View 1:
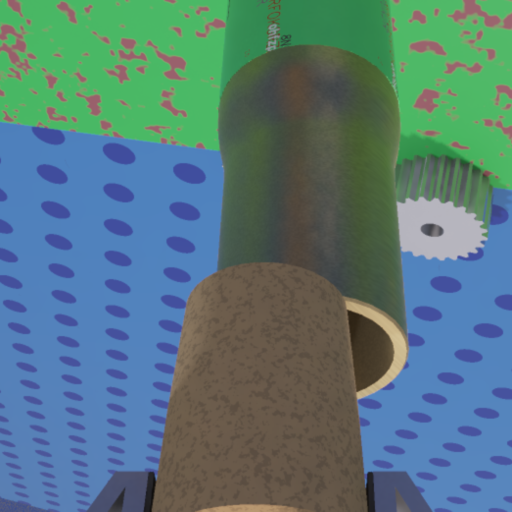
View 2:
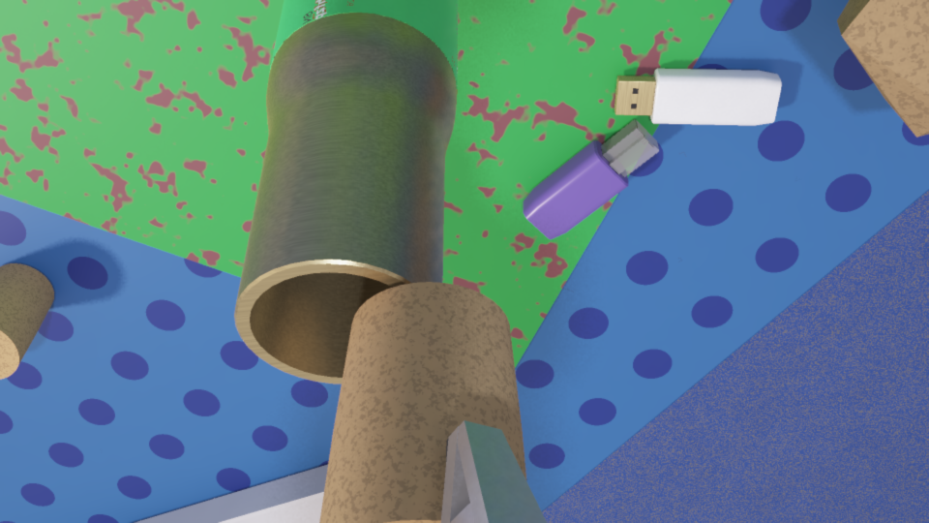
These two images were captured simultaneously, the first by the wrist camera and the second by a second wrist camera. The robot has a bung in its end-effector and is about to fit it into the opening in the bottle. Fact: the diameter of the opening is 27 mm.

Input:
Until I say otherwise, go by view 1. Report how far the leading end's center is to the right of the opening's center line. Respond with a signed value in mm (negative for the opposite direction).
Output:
-6.8

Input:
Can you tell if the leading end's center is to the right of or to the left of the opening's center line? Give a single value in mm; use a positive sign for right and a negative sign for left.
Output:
-6.8

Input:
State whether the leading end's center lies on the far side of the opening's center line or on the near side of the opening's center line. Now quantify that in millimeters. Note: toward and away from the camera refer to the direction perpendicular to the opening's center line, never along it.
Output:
Near side, 12.5 mm
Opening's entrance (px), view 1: (310,355)
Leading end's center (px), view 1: (266,313)
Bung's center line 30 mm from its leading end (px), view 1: (260,500)
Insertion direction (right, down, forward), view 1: [0.00, -0.76, 0.65]
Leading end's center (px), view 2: (431,332)
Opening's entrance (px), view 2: (338,328)
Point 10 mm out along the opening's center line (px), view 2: (332,383)
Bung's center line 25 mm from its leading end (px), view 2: (427,481)
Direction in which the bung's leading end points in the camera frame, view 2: [0.00, -0.76, 0.65]
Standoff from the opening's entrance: 1.0 mm
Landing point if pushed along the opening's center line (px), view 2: (431,326)
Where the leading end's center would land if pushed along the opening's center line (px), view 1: (266,308)

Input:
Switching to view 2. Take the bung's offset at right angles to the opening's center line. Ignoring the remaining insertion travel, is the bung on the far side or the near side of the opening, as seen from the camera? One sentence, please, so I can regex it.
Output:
It is on the near side.
